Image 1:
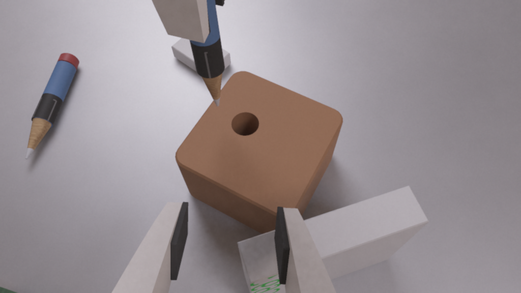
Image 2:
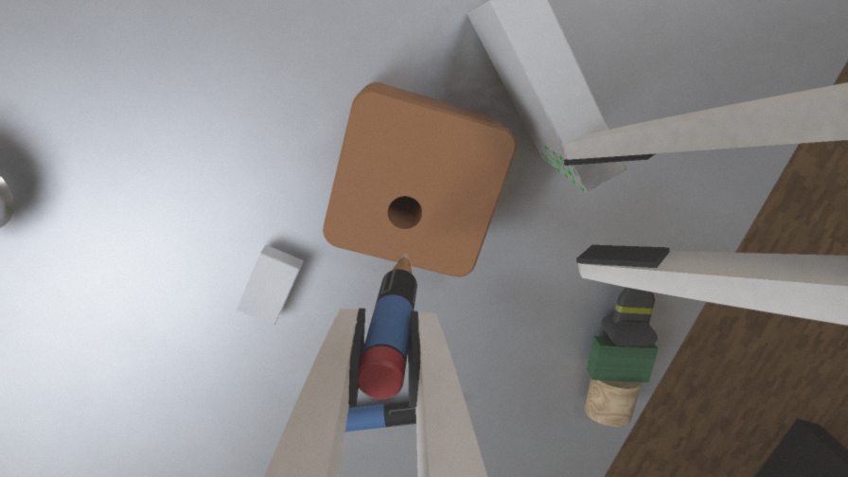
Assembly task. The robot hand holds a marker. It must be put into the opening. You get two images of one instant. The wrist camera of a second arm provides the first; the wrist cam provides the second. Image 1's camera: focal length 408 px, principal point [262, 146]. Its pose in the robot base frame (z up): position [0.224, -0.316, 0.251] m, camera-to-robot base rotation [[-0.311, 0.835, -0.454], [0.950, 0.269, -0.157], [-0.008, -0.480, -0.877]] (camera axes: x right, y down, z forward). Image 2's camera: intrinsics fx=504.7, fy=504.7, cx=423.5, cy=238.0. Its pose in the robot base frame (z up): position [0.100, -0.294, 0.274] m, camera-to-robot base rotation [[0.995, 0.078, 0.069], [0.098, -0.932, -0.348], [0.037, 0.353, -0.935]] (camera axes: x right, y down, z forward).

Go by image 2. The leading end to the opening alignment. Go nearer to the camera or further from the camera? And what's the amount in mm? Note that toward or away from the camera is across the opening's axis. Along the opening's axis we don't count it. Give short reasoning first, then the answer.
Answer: Image 2: leading end at [405, 254], opening at [405, 212]
Image 1: leading end at [217, 105], opening at [245, 123]
Let g be the gap along the axis, d the offset away from image 2's camera, and s the offset to the right in image 2
s ≈ 0.3 mm
In image 2 it looks 18.9 mm out along the axis: 0.3 g + 0.95 d = 18.9
In image 1 it looks 11.5 mm out along the axis: 0.53 g + 0.26 d - 0.81 s = 11.5
Solving: g = 14.7 mm, d = 15.3 mm
=> 15.3 mm nearer
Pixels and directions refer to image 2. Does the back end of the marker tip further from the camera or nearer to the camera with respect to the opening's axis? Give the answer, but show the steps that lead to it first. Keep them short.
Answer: Leading end at [405, 254]
50 mm back along its center line: [393, 312]
If it were straight, that would be at [406, 307]
The difference has a component of 5.9 px further from the camera
At about 2.44 px/mm, that's 5.9 / 2.44 = 2.4 mm
Its back end leans asin(2.4 / 50) = 3° that way, so its leading end points nearer to the camera
=> further
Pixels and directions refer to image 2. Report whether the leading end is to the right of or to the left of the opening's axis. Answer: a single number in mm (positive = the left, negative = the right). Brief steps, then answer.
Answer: Leading end at [405, 254], opening at [405, 212]
Gap along the axis ≈ 14.6 mm
Pushed straight in, it lands at [405, 242]
Its miss has a component of 0.6 px to the right
Scale that way ≈ 2.1 px/mm
Offset = 0.6 / 2.1 = 0.3 mm
=> -0.3
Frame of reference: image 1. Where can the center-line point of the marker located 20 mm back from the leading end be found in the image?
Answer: [213, 80]
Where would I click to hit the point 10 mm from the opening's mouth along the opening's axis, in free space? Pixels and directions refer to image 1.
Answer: [244, 114]
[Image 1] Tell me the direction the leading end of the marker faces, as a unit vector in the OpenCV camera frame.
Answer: [0.03, 0.57, 0.82]
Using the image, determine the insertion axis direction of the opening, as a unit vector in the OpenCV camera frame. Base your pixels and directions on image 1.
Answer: [0.01, 0.48, 0.88]
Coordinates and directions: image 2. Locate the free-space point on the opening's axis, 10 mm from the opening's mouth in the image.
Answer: [405, 219]
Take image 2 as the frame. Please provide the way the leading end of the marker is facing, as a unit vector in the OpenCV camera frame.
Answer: [0.06, -0.40, 0.92]
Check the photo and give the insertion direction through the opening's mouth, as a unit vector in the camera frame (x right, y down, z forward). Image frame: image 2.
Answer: [-0.04, -0.35, 0.93]
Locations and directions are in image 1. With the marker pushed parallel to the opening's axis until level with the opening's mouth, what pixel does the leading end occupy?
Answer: [220, 119]
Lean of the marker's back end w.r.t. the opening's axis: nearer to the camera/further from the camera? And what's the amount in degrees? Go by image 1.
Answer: 6 deg further
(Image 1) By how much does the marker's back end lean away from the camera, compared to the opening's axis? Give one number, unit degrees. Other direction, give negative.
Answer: 6
